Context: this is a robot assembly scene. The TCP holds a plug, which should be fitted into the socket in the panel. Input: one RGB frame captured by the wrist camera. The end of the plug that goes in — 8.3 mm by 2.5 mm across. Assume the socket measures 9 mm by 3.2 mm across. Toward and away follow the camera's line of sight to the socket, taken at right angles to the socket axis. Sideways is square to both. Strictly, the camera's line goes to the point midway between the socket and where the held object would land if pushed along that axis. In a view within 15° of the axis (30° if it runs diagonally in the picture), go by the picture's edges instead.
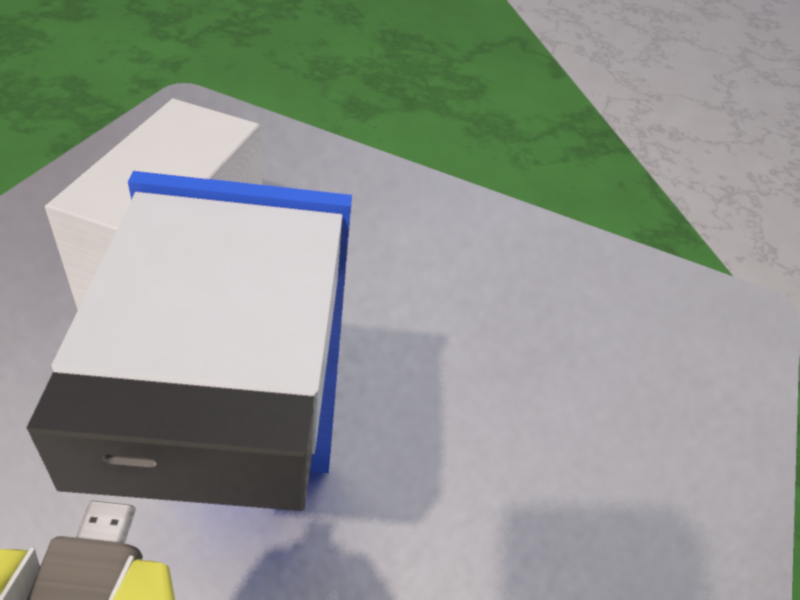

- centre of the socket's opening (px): (129, 460)
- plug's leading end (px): (112, 504)
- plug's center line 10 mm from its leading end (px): (91, 563)
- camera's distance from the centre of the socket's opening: 12.9 cm
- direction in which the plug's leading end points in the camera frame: [0.10, -0.80, 0.60]
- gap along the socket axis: 4.5 mm
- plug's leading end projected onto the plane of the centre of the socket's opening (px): (120, 481)
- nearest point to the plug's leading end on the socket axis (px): (120, 484)
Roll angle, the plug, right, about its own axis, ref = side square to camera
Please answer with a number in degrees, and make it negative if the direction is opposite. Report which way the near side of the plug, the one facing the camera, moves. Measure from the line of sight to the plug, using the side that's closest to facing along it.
-23
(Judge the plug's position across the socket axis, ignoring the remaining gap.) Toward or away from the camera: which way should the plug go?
Toward the camera
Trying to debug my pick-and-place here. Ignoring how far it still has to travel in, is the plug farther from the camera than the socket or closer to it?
Farther
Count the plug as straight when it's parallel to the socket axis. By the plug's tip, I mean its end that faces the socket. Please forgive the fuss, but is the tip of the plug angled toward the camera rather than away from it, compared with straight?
Yes
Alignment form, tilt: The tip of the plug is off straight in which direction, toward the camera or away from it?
The tip is off straight by 8° toward the camera.
